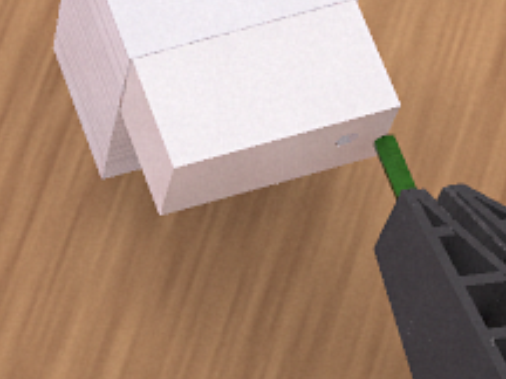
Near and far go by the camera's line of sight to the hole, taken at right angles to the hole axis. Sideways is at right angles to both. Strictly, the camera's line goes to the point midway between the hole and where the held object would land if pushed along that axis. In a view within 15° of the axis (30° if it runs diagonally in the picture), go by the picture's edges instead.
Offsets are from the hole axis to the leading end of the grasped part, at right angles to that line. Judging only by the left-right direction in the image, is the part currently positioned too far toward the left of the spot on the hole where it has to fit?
No
